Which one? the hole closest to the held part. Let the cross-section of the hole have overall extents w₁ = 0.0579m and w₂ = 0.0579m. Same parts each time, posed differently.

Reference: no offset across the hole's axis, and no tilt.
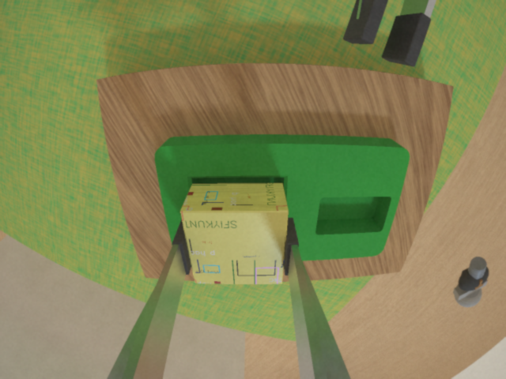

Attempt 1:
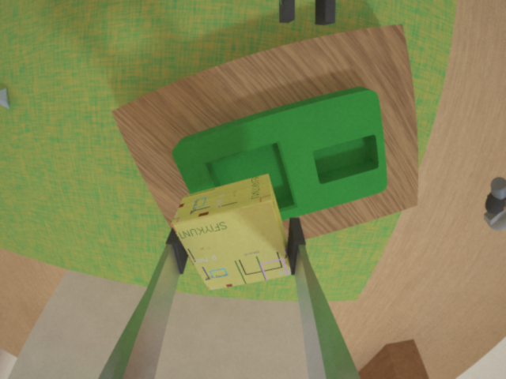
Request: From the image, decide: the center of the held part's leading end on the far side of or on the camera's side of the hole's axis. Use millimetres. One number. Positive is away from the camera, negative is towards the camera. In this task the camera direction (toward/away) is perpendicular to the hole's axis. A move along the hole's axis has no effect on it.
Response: 2

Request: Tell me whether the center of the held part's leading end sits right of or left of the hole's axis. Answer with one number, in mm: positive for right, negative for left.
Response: -9
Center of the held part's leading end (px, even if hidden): (238, 220)
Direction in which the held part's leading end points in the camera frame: [0.00, -0.47, 0.88]

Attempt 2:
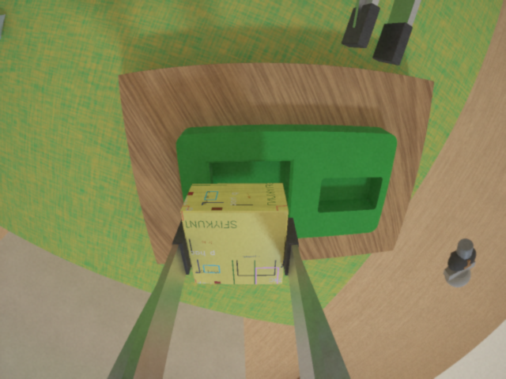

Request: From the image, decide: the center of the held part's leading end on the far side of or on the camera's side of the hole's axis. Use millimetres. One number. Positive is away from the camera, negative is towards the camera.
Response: 0

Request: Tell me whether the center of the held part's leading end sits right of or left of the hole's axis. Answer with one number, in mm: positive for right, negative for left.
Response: -9
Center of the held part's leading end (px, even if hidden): (238, 220)
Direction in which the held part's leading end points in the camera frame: [0.00, -0.47, 0.88]

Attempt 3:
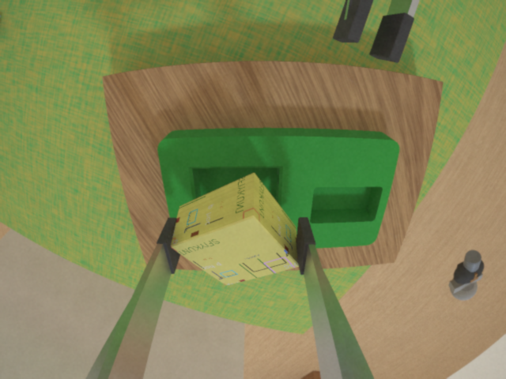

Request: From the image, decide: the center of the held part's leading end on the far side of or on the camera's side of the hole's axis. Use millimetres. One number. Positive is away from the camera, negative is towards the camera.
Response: -3

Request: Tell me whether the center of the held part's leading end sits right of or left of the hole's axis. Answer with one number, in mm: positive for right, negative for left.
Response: 2
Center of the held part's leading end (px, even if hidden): (239, 216)
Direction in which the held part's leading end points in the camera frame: [0.02, -0.69, 0.72]

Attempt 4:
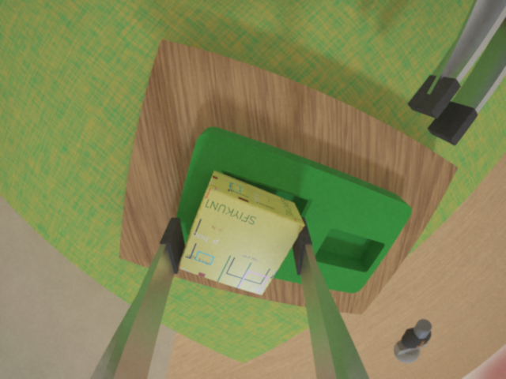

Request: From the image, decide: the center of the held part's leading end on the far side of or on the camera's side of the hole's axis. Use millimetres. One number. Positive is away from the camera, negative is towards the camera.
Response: -3

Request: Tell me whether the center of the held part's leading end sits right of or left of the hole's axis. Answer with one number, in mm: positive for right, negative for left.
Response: -9
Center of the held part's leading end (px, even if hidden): (238, 222)
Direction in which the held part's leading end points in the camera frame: [-0.05, -0.35, 0.94]

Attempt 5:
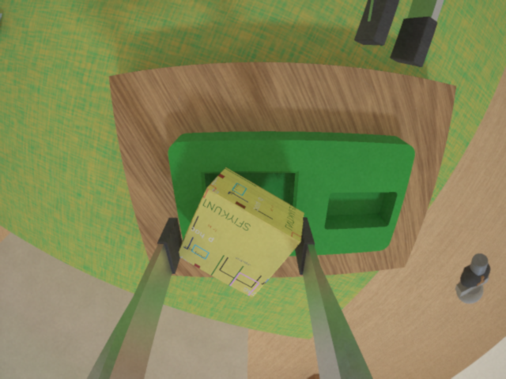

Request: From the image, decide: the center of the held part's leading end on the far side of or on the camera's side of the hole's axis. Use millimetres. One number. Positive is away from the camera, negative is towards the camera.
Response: 2

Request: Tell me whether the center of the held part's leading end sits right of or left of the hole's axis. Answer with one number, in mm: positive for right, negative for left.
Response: -3
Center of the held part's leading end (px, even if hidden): (245, 221)
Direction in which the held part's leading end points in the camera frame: [0.22, -0.41, 0.88]

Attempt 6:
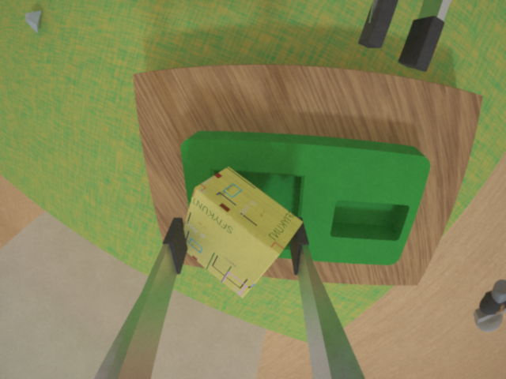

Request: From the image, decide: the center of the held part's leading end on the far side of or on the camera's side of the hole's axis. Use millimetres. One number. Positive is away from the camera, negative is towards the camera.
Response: -1

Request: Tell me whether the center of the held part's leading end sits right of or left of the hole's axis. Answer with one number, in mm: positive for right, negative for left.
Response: -3
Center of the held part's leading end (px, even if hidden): (248, 221)
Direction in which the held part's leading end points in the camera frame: [0.51, -0.42, 0.75]

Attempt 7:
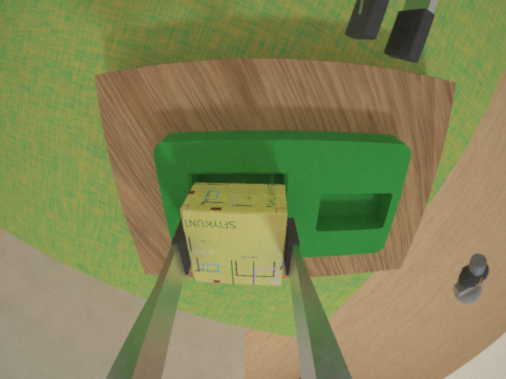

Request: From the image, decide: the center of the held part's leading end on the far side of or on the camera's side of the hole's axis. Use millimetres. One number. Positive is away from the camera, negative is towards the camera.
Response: 2

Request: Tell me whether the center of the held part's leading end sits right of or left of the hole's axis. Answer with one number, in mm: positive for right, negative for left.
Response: 1
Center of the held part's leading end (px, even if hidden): (240, 220)
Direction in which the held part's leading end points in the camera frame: [0.06, -0.48, 0.87]
